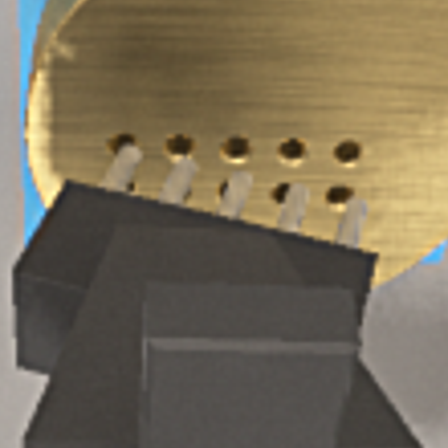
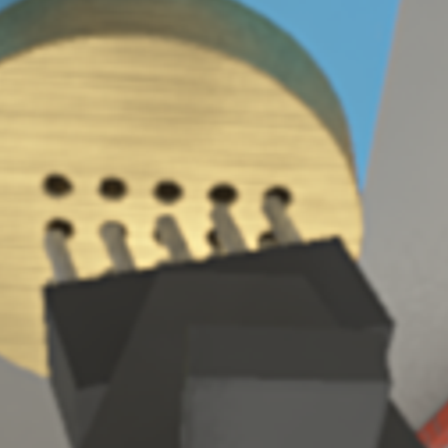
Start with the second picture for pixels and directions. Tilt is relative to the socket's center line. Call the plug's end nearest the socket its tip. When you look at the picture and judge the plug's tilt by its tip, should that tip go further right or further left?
The tip should go further right.
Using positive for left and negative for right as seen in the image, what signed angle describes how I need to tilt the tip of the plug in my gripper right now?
-18.7°
